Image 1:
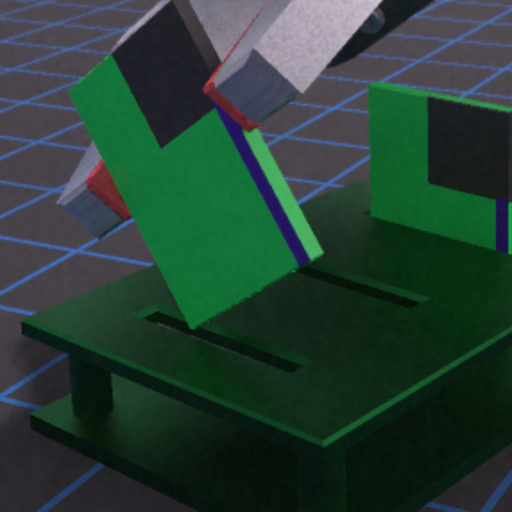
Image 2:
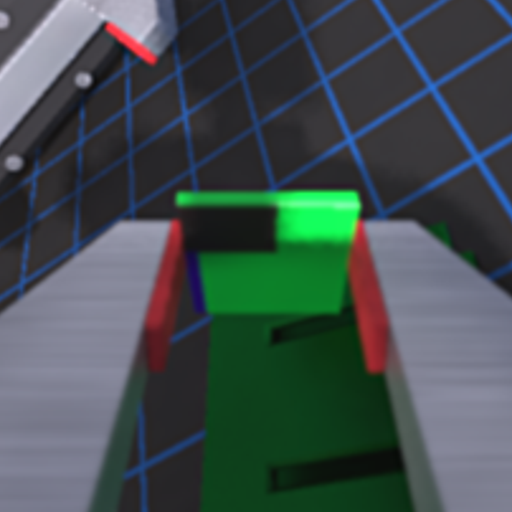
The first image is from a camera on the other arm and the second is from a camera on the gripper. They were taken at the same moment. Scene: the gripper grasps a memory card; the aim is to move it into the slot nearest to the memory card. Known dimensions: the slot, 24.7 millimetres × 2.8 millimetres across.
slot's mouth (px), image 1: (219, 336)
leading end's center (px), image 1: (254, 294)
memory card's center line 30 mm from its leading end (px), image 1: (131, 60)
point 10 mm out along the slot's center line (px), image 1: (215, 256)
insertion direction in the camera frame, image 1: [0.02, 0.97, 0.26]
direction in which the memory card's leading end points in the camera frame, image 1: [0.48, 0.87, -0.11]
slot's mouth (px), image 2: (328, 318)
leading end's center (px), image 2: (267, 307)
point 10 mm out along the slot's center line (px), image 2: (296, 297)
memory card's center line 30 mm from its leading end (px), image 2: (267, 206)
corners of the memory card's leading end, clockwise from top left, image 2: (196, 301), (338, 301), (339, 313), (194, 313)
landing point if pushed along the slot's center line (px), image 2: (291, 322)
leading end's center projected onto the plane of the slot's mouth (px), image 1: (257, 356)
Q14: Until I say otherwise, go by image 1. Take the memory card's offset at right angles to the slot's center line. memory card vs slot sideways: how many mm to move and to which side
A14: 4.3 mm, left
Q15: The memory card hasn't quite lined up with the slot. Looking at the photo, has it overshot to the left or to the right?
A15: It has overshot to the right.
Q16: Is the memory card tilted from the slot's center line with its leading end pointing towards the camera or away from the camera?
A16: towards
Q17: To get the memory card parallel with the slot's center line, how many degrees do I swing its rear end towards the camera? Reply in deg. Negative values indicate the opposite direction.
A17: 25
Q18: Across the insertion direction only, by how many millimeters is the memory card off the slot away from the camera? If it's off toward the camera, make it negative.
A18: -6.0 mm
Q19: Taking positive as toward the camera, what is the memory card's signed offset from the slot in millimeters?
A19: +6.0 mm
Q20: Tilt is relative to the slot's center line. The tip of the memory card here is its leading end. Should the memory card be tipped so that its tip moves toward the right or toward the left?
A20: Its tip should move toward the left.
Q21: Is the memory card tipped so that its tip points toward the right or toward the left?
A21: Its tip points toward the right.
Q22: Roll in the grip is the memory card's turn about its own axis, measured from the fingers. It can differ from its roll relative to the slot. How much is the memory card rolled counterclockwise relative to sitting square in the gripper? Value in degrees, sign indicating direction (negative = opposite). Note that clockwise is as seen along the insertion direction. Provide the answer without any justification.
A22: 0
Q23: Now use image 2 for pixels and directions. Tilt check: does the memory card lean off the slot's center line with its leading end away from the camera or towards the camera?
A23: away
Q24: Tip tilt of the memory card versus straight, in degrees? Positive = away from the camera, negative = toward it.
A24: +27°
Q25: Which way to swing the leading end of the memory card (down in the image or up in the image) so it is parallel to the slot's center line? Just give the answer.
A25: up
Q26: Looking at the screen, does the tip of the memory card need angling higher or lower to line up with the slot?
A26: Higher
